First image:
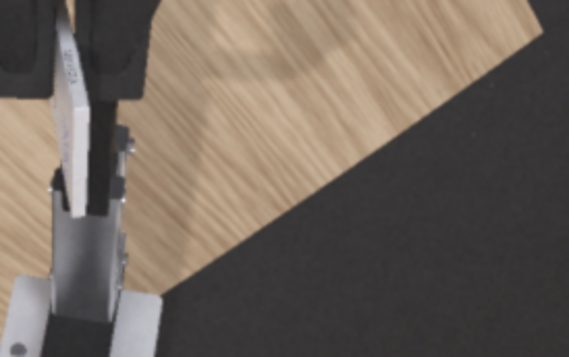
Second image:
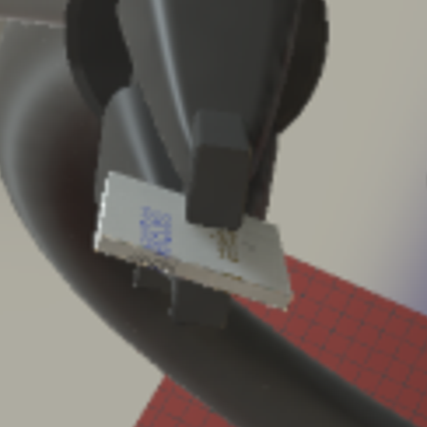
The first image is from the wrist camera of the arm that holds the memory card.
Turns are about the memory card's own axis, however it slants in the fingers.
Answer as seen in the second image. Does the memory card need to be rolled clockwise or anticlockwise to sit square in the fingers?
Anticlockwise
